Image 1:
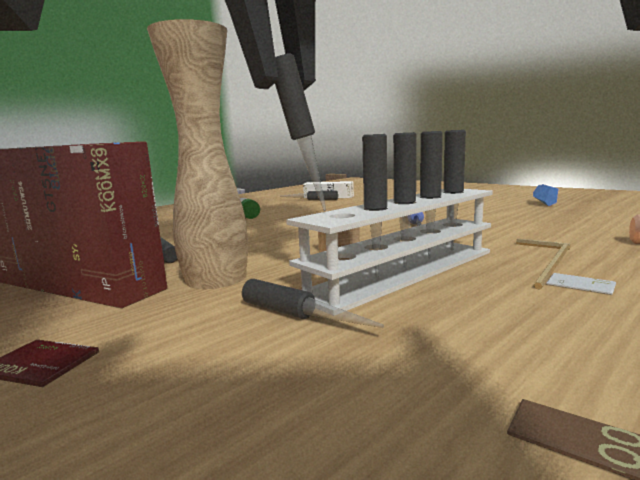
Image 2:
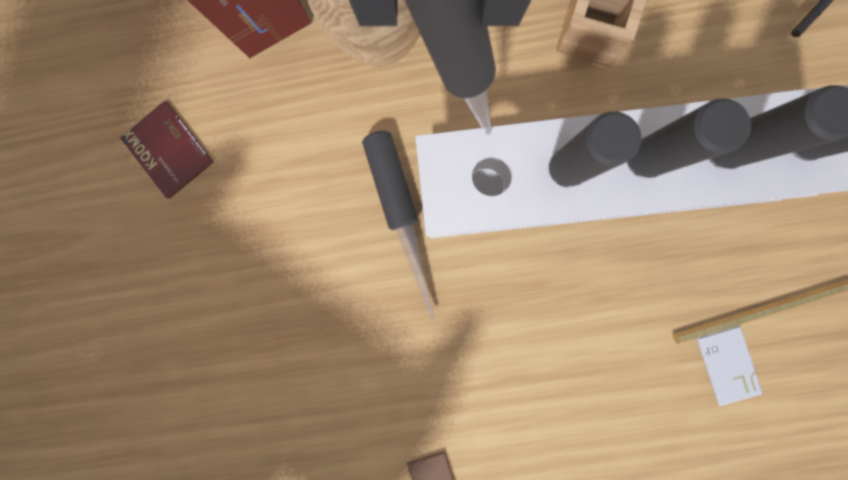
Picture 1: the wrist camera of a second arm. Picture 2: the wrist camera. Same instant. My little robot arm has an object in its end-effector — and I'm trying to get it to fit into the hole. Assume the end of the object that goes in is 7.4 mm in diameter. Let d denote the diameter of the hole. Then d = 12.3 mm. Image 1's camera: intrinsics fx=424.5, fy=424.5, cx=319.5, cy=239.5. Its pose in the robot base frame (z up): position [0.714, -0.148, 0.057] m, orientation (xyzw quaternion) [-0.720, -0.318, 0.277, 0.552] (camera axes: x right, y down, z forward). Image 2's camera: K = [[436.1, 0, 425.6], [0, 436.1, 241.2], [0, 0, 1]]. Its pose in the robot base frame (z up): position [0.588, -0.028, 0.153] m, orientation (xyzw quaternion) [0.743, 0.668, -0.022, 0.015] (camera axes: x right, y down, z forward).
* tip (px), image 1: (325, 210)
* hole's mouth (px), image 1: (342, 215)
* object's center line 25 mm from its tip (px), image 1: (310, 161)
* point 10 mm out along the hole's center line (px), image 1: (341, 194)
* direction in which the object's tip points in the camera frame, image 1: [0.28, 0.93, 0.25]
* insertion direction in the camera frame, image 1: [0.05, 0.97, 0.24]
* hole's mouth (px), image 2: (491, 176)
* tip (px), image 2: (488, 133)
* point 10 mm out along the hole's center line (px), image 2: (495, 170)
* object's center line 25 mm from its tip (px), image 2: (476, 97)
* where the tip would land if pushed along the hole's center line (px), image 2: (488, 134)
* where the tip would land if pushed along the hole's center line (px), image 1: (325, 212)
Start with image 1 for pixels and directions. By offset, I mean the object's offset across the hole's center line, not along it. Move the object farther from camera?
No
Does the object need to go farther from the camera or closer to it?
Closer to the camera, by 9.6 mm.
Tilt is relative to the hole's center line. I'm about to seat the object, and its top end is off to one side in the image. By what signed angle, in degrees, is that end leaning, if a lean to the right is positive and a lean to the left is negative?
-13.3°
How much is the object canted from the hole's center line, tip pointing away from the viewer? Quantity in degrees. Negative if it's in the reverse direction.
1.6
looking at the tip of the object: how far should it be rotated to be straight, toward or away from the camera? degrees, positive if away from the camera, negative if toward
-1.6°
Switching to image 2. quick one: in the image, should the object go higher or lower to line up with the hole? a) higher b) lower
b
